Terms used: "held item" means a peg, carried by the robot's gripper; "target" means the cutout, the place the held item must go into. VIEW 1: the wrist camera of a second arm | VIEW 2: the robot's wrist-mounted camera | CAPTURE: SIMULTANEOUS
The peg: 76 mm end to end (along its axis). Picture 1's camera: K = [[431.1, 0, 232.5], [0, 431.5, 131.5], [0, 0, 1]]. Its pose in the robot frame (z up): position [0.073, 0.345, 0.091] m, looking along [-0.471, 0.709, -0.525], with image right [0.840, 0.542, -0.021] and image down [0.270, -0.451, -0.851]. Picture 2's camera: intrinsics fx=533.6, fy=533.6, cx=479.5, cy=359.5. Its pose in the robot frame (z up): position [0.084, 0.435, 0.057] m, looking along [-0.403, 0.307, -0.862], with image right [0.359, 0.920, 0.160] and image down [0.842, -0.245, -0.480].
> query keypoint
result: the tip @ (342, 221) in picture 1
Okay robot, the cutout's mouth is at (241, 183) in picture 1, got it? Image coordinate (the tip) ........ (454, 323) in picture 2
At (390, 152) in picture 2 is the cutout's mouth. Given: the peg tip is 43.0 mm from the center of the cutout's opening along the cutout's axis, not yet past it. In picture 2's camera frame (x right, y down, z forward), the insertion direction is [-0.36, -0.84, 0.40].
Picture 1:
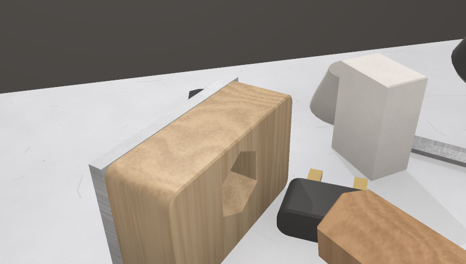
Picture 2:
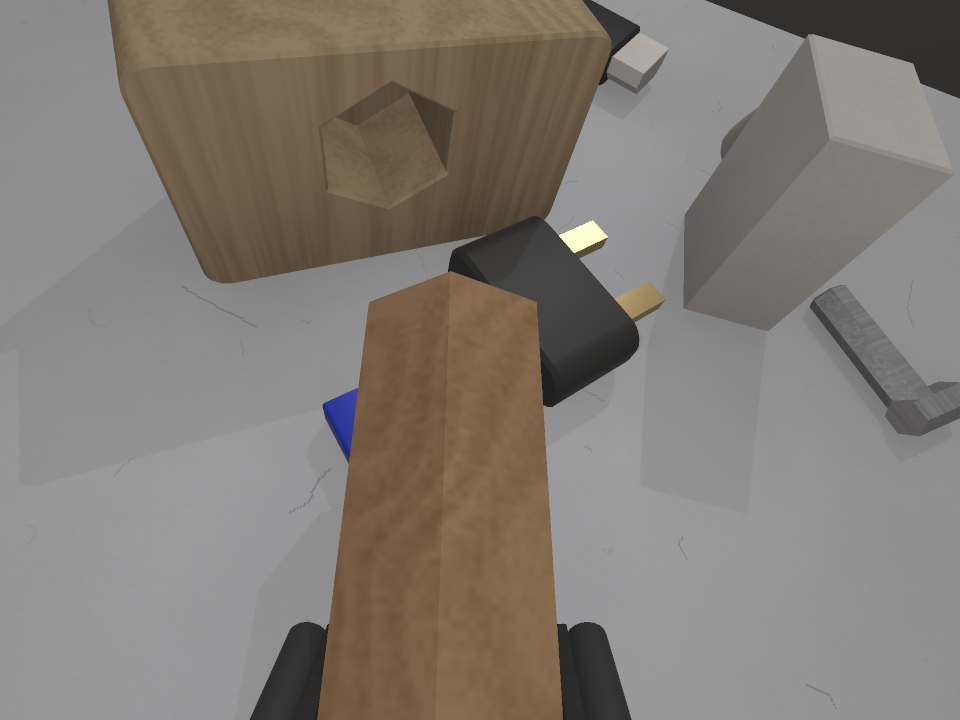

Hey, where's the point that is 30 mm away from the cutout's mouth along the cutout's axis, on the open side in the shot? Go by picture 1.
(309, 209)
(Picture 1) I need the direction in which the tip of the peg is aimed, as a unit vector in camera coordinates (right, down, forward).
[-0.58, -0.41, 0.70]
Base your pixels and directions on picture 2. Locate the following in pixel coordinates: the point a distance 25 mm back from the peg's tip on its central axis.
(450, 473)
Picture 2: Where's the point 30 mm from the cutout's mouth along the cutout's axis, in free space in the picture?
(439, 268)
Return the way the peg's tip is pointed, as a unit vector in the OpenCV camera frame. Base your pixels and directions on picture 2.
[0.00, -0.87, 0.49]
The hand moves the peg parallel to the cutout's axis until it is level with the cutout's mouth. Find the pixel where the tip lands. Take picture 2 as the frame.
(380, 144)
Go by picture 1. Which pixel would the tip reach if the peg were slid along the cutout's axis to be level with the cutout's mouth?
(238, 181)
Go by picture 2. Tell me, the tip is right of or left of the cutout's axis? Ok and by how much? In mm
left, 1.3 mm
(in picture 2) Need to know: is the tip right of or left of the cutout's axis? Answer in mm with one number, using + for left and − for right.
1.3
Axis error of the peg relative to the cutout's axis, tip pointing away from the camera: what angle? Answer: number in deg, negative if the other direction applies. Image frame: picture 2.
7
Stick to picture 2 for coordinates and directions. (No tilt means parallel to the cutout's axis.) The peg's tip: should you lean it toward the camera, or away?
toward
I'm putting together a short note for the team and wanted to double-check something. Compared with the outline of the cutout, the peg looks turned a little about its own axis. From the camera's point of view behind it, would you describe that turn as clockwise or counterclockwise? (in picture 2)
Counterclockwise
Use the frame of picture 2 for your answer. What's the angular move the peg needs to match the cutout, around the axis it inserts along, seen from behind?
9 degrees clockwise
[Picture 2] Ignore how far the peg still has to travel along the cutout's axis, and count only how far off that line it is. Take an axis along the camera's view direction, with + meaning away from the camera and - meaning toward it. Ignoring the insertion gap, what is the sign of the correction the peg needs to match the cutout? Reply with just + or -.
+
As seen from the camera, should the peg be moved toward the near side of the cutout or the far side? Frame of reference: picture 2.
far
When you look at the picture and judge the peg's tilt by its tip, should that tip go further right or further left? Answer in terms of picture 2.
The tip should go further left.
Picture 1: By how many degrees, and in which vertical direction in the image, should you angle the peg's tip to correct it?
14° down
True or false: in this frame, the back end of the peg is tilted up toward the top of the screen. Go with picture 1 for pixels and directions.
False
